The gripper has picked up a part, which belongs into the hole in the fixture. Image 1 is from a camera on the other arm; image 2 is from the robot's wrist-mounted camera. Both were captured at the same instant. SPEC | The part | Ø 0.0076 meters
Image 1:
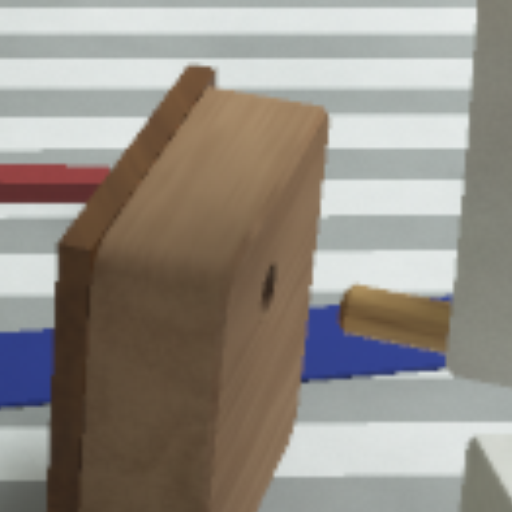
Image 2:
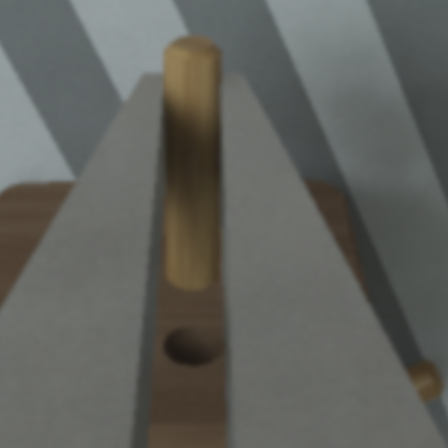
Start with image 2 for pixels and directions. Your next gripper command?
It's lined up and straight, so push it straight in.
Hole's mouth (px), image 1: x=267, y=292
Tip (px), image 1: x=342, y=306
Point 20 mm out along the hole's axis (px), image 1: x=398, y=318
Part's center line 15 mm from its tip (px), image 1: x=441, y=326
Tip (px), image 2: x=193, y=280
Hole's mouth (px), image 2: x=193, y=345
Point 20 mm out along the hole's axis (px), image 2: x=193, y=228
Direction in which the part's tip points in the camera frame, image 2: [-0.02, 0.92, 0.39]
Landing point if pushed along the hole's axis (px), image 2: x=193, y=345
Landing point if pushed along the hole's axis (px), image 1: x=267, y=292
